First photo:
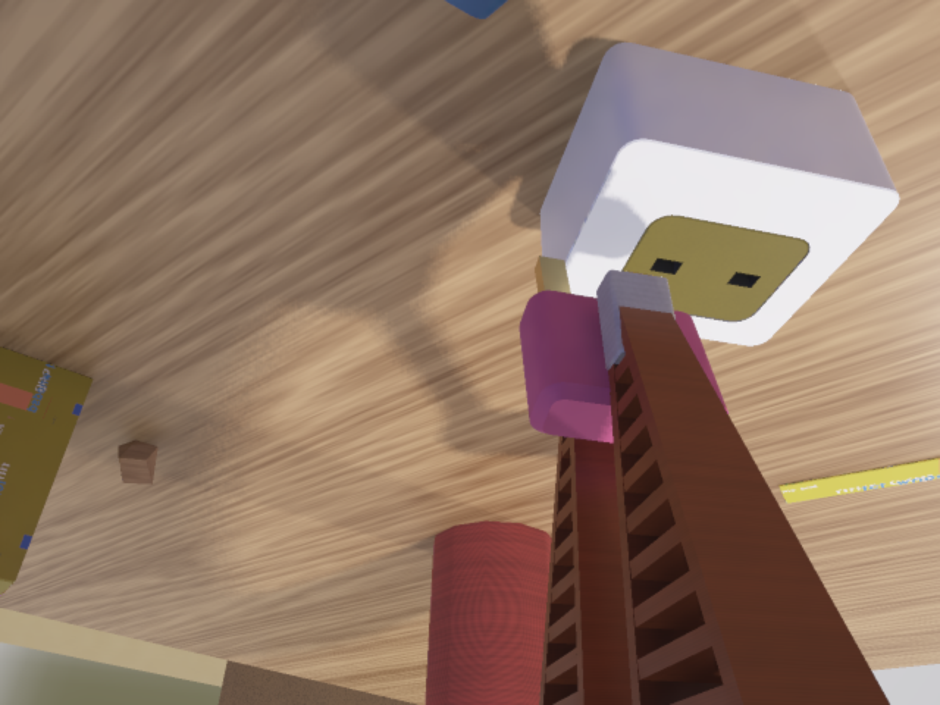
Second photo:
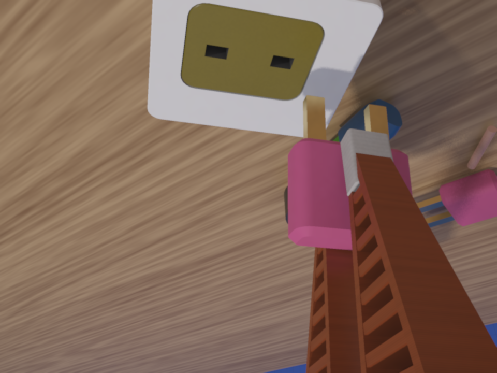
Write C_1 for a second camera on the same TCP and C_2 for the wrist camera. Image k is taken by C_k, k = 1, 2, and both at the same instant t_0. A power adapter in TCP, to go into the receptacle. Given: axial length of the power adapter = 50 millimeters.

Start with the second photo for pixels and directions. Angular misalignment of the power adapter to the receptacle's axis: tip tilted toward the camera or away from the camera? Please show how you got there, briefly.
If it were straight, the power adapter would be seen about 47° from end-on
It's seen about 58° from end-on
Its back end leans 58 - 47 = 11° away from the camera, so its tip points toward the camera
So: Toward
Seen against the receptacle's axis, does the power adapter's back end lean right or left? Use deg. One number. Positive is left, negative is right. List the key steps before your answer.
Tip at [344, 103]
10 mm back along its center line: [346, 128]
If it were straight, that would be at [348, 125]
The difference has a component of 2.3 px left
At about 3.1 px/mm, that's 2.3 / 3.1 = 0.7 mm
Its back end leans asin(0.7 / 10) = 4° that way, so its tip points right
So: 4
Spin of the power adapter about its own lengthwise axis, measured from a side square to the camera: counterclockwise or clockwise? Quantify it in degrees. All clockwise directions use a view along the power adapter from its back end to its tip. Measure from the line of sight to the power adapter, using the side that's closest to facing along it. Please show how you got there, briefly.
Across its tip, its midline runs from [304, 97] to [383, 108]
Square to the camera, that would run from [302, 106] to [387, 99]
So it's rolled about 24° clockwise
So: Clockwise, 24°
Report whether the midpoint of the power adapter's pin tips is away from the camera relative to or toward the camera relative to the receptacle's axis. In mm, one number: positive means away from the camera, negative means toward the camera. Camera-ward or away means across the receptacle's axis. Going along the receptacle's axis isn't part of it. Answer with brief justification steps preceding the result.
The second photo: tip at [344, 103], receptacle at [249, 57]
The first photo: tip at [592, 270], receptacle at [705, 273]
Let g be the gap along the axis, d the offset away from the second photo's camera, and s the offset to the right in the second photo
s ≈ 29.7 mm
In the second photo it looks 15.7 mm out along the axis: 0.65 g + 0.75 d - 0.11 s = 15.7
In the first photo it looks -6.7 mm out along the axis: 0.77 g - 0.62 d - 0.15 s = -6.7
Solving: g = 10.3 mm, d = 16.4 mm
So: 16.4
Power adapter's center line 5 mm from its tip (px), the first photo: [596, 283]
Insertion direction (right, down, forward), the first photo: [0.02, -0.82, 0.57]
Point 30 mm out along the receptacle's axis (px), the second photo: [251, 126]
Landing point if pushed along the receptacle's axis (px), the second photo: [340, 81]
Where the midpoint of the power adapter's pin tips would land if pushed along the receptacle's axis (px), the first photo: [589, 240]
